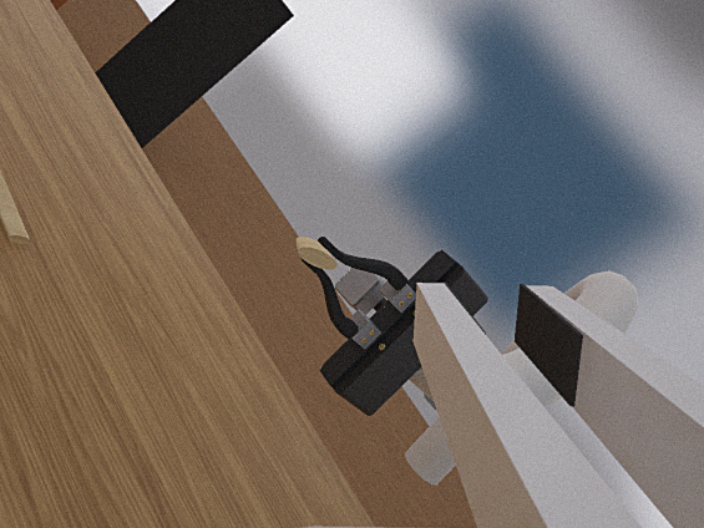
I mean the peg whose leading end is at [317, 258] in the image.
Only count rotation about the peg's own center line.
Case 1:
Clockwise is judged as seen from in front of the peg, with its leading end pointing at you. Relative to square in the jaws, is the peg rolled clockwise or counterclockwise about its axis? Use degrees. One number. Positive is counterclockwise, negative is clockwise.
+21

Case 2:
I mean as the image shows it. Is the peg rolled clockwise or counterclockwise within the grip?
counterclockwise
